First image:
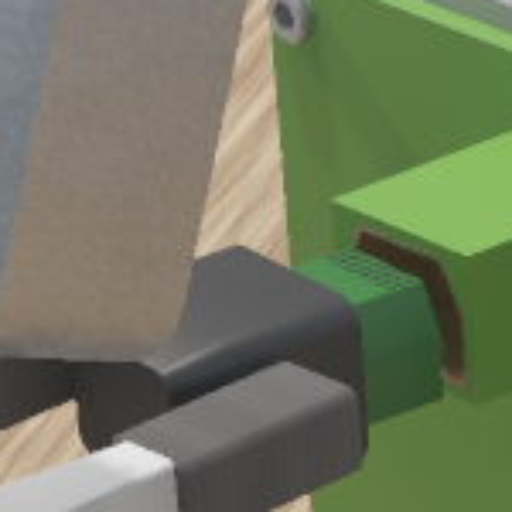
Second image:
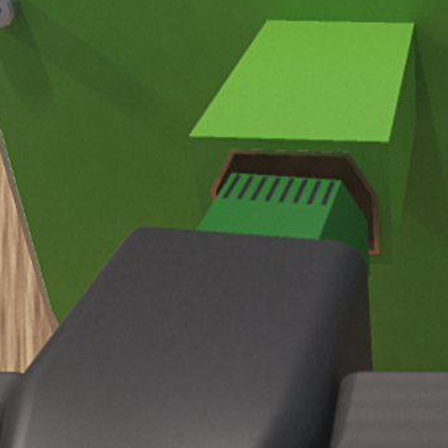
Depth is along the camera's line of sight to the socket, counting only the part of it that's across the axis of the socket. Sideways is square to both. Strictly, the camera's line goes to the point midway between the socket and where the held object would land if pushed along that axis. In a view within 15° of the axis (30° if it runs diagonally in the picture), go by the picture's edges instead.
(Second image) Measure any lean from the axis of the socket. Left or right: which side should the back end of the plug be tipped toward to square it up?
Right
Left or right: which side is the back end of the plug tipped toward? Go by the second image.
Left
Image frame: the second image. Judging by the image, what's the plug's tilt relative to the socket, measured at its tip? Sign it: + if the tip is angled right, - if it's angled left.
3°
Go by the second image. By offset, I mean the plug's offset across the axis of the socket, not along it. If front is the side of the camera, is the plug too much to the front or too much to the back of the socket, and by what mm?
Too much to the back, 1.1 mm.
